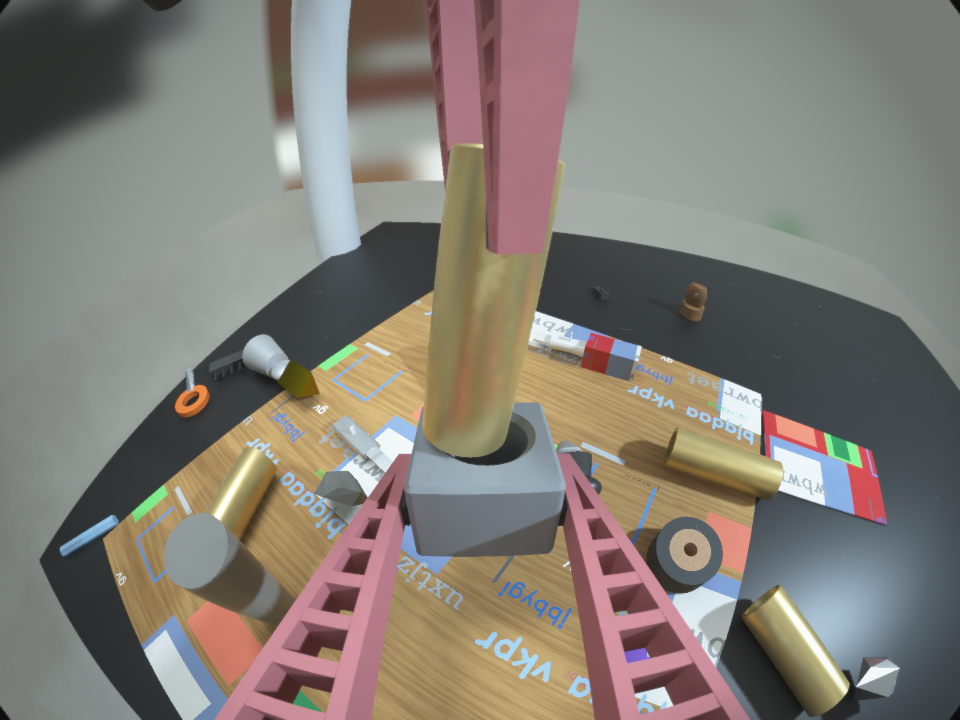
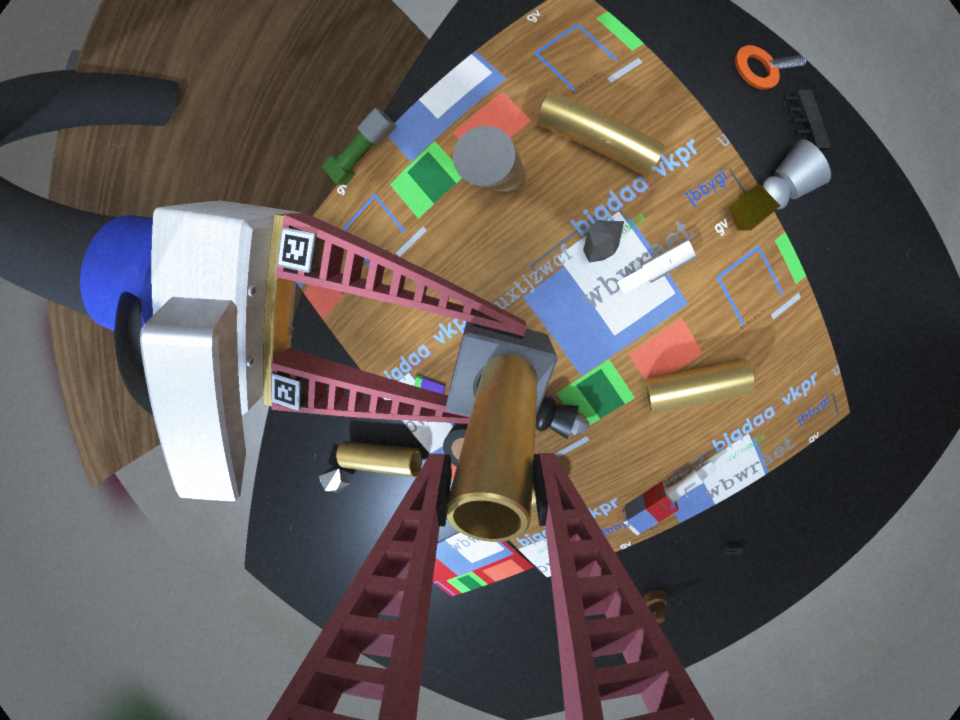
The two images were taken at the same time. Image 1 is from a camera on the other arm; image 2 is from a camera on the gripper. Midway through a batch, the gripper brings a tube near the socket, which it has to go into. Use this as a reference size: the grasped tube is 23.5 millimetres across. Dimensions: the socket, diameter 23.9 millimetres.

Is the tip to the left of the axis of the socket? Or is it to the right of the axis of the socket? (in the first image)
Left
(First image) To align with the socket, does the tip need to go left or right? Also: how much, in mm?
6 mm right
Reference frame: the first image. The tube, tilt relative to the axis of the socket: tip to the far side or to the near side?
Far side
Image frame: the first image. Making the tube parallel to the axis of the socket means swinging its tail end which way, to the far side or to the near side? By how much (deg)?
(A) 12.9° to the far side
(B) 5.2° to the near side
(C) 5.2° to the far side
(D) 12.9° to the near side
C
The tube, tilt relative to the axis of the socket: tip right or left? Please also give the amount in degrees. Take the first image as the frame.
8.4° left
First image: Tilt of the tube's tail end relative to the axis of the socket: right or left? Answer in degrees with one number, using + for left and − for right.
-8.4
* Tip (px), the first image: (464, 427)
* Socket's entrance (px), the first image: (486, 433)
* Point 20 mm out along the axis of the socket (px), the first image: (486, 369)
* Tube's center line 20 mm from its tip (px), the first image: (474, 365)
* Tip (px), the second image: (509, 378)
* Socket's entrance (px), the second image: (505, 388)
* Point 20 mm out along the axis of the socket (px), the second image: (507, 413)
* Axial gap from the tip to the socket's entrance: 2 mm
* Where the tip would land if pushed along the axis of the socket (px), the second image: (509, 376)
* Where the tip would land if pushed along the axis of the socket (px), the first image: (465, 433)
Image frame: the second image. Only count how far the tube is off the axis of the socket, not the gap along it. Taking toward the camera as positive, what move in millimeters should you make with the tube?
-6 mm
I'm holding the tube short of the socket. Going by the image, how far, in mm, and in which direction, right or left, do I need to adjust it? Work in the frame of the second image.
2 mm, left
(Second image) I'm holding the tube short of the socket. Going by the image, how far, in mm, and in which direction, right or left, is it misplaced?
2 mm, right
